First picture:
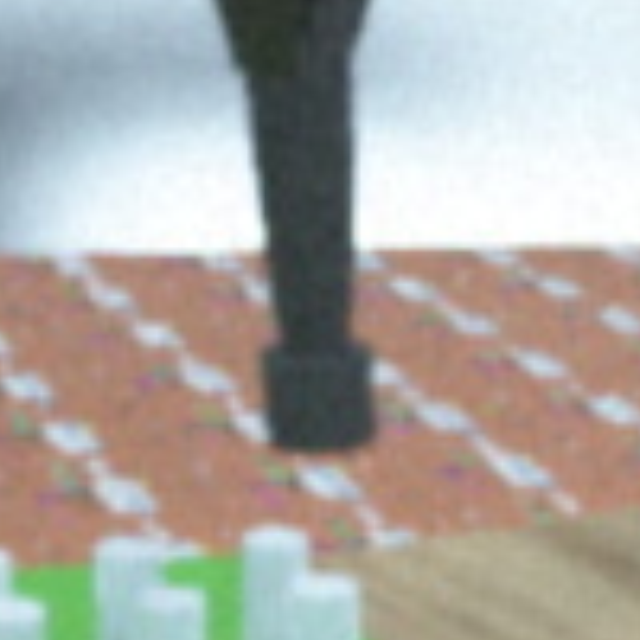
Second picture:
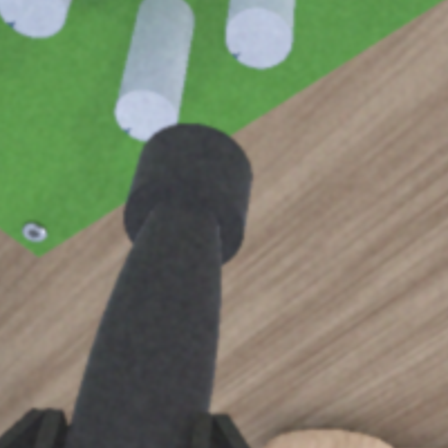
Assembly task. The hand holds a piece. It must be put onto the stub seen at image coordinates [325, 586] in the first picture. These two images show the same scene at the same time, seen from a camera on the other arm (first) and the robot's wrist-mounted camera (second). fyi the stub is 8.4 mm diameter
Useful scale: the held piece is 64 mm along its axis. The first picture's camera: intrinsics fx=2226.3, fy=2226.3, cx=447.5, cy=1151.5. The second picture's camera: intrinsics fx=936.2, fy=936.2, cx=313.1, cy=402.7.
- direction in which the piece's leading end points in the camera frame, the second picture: [0.05, -0.76, 0.65]
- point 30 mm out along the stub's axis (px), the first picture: (331, 339)
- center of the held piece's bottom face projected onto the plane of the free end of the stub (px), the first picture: (318, 562)
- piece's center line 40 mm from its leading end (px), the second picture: (141, 417)

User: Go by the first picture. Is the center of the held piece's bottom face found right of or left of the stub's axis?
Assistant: left

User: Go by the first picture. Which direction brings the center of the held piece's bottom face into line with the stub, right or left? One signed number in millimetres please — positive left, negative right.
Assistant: -0.9
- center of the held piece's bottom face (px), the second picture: (196, 171)
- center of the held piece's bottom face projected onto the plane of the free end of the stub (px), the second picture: (207, 94)
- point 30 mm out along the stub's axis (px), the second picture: (114, 274)
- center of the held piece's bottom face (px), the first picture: (321, 440)
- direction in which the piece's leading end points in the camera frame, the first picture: [0.03, 0.84, 0.54]

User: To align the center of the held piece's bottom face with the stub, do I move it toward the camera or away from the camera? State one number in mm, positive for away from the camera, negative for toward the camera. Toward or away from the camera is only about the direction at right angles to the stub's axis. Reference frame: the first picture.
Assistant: -9.4

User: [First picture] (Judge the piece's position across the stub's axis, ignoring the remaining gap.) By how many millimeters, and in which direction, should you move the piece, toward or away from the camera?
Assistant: 9.4 mm toward the camera
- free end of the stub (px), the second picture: (146, 116)
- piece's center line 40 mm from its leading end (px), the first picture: (299, 91)

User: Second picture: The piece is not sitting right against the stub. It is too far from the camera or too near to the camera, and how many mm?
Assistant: Too near to the camera, by 5.8 mm.

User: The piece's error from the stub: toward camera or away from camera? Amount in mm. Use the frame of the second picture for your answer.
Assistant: Toward camera, 5.8 mm.

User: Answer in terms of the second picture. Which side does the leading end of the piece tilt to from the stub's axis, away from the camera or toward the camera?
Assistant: away
